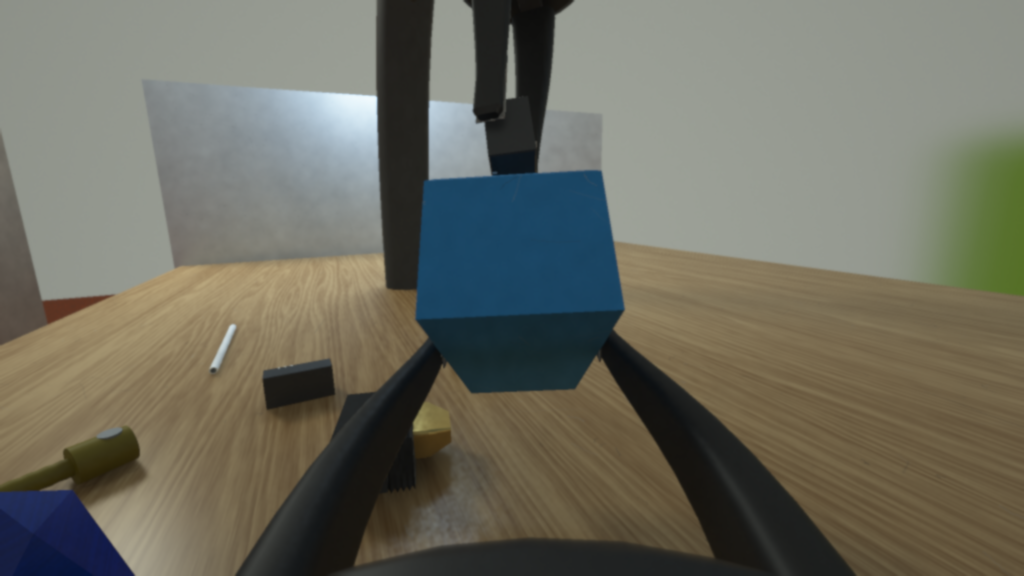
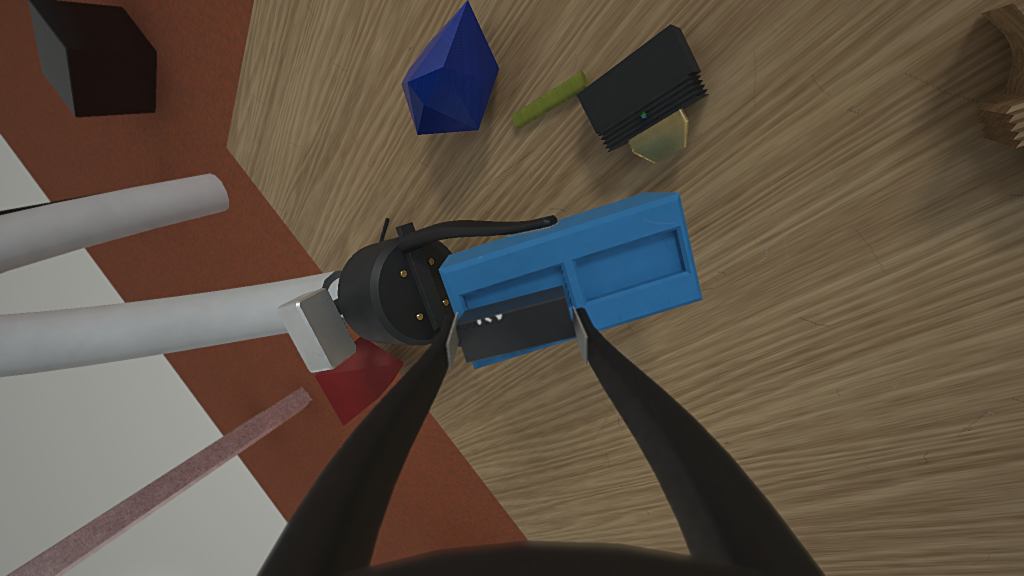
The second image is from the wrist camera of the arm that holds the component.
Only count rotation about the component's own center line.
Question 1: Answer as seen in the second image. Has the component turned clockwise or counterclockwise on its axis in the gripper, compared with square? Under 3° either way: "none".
Counterclockwise
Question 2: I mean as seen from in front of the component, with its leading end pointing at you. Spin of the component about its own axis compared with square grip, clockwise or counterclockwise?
Clockwise
